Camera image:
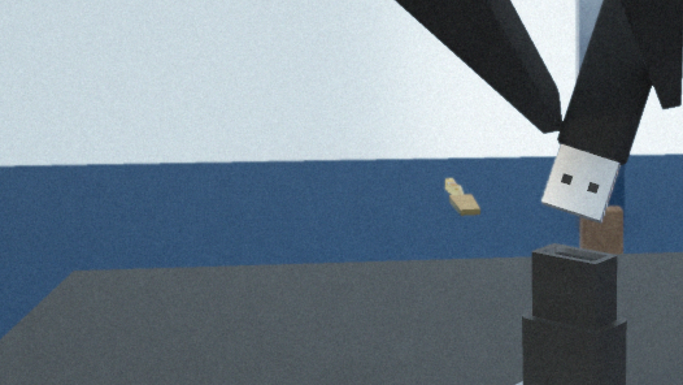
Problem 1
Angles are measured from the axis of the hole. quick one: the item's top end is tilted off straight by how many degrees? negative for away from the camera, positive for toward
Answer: -18°
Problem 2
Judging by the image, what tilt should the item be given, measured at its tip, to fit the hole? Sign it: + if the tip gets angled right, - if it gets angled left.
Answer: 18°
